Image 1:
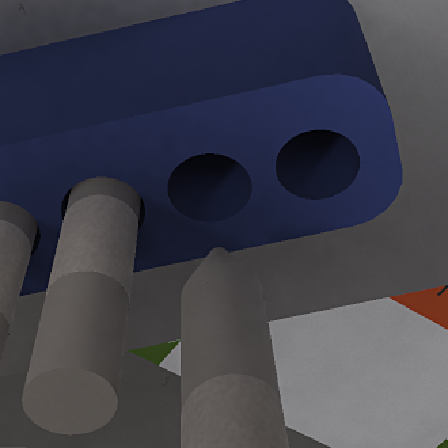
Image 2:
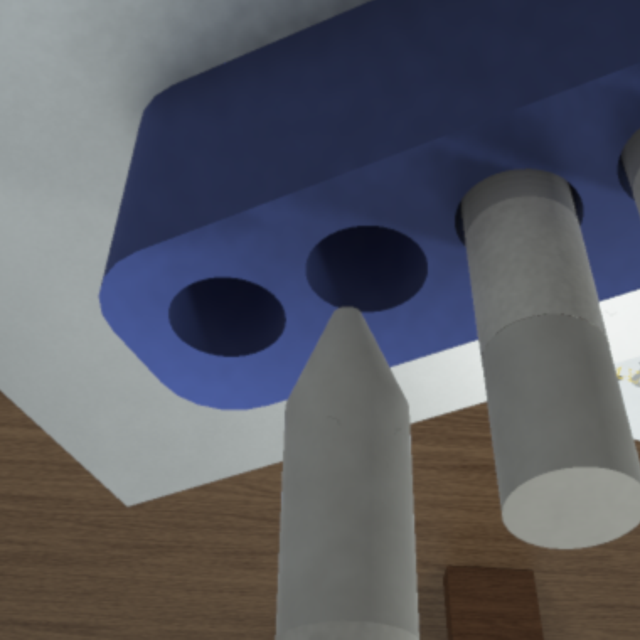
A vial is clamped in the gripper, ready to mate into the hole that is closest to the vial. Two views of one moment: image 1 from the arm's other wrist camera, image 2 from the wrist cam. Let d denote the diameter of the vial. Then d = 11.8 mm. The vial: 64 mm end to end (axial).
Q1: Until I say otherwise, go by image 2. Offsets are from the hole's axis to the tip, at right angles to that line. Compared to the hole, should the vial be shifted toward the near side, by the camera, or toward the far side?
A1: Toward the far side, 4 mm.
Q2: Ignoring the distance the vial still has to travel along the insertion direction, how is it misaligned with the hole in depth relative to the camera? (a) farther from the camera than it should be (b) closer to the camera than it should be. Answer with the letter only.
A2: b
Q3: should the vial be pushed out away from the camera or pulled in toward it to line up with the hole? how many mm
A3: pushed out away from the camera, 4 mm
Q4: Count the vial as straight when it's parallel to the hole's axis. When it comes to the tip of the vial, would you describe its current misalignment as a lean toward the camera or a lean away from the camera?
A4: Toward
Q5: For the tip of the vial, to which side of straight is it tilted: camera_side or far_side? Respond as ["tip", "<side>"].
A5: ["tip", "camera_side"]
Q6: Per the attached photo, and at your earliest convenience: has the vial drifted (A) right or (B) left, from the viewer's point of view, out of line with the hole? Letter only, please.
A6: B
